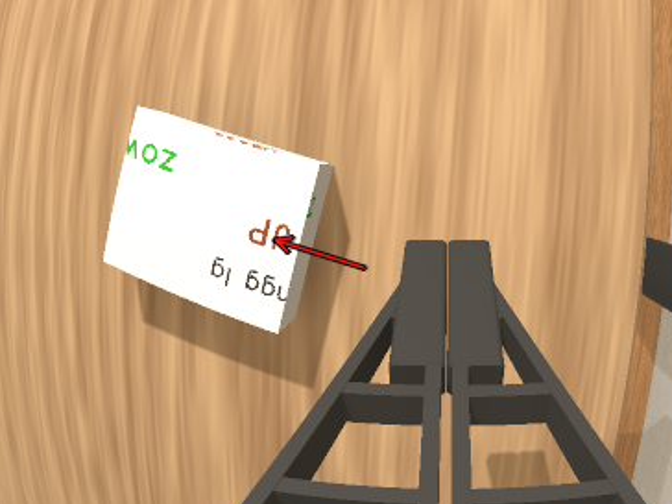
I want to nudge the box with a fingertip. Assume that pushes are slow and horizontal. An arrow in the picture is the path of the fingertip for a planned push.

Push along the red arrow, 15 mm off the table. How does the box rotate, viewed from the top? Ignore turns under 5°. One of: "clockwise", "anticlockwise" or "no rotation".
no rotation
